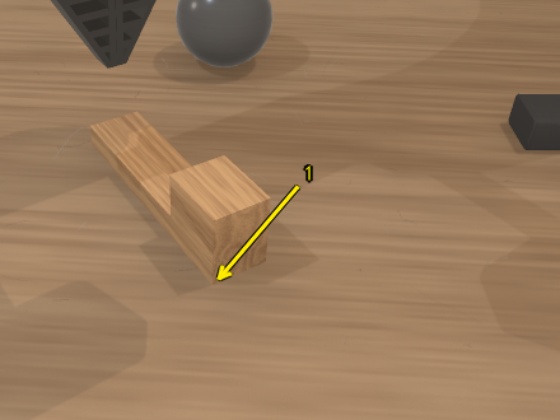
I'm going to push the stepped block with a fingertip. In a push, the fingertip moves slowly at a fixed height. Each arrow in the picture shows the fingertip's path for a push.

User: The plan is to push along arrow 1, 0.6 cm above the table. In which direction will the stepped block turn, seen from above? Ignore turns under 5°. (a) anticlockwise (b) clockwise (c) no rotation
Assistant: b
